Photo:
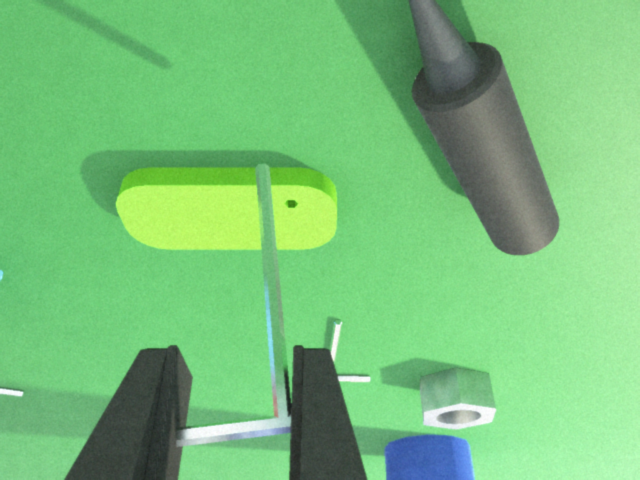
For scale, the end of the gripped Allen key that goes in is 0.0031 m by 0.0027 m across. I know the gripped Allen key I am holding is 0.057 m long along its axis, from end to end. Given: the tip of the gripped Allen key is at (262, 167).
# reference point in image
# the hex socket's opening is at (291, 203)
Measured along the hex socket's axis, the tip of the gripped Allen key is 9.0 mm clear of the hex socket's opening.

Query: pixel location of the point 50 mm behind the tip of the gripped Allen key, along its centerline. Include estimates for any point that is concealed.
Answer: (281, 391)

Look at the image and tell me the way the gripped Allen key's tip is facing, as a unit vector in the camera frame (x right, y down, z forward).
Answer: [-0.12, -0.85, 0.51]

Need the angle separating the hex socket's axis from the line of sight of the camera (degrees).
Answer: 50°

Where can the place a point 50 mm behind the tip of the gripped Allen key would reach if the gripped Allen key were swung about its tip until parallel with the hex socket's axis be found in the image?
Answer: (243, 384)

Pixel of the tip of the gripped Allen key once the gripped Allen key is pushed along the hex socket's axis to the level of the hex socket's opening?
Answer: (264, 138)

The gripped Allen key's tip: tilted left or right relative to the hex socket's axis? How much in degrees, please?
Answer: left, 7°

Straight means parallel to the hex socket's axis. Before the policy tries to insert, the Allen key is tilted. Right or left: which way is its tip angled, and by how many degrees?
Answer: Left, 7 degrees

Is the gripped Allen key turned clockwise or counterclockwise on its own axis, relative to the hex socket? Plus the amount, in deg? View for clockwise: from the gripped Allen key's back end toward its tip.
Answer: Hard to tell from this view: probably between 19° clockwise and 13° counterclockwise. I'd look again from closer, or from another side.

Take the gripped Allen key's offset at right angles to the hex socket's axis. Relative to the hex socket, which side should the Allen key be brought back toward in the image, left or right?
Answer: Right

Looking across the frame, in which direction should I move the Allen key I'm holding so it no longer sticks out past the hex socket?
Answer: To the right.

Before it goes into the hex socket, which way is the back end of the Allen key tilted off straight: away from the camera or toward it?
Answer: The back end is tilted 5° away from the camera.

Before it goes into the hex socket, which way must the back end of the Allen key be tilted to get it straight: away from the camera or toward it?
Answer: The back end must be tilted 5° toward the camera.

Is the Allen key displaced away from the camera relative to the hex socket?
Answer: No
